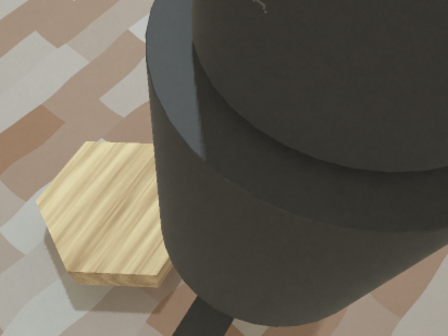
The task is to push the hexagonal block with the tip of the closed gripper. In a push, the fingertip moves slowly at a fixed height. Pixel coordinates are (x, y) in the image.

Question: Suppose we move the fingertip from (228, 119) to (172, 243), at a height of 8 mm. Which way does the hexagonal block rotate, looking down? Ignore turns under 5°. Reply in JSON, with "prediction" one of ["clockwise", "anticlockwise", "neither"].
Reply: {"prediction": "clockwise"}

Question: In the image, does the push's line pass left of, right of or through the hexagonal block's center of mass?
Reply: Right of it

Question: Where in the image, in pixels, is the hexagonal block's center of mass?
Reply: (121, 213)
